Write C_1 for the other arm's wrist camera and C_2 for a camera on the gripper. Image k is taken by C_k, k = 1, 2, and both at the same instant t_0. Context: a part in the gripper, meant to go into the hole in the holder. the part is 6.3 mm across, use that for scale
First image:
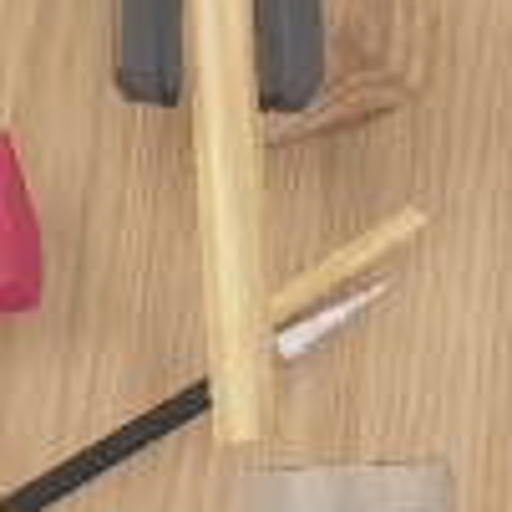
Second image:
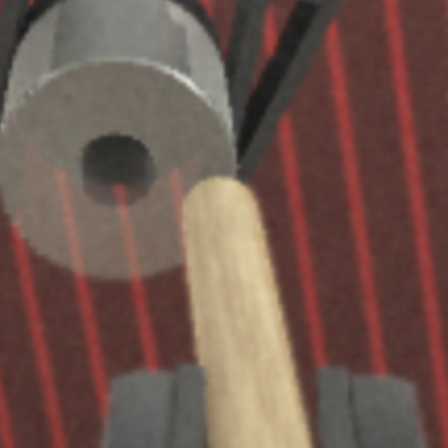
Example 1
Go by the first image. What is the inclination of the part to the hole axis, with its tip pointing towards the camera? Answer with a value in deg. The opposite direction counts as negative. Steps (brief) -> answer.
Tip at (247, 440)
30 mm back along its center line: (227, 121)
If it were straight, that would be at (230, 124)
The difference has a component of 3.6 px closer to the camera
At about 2.68 px/mm, that's 3.6 / 2.68 = 1.3 mm
Its tail end leans asin(1.3 / 30) = 2° that way, so its tip points farther from the camera
Answer: -2
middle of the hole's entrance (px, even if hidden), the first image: (344, 465)
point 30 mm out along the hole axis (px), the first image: (325, 148)
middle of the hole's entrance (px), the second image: (115, 170)
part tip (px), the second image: (219, 213)
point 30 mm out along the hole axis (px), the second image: (112, 343)
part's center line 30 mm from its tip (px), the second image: (248, 382)
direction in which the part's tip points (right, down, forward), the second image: [0.05, -0.19, 0.98]
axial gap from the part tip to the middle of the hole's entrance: 2.9 mm
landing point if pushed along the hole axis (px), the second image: (217, 198)
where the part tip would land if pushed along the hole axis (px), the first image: (249, 471)

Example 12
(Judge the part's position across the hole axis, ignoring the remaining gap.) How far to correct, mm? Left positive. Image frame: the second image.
8.6 mm

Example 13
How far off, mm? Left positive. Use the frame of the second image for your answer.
-8.6 mm
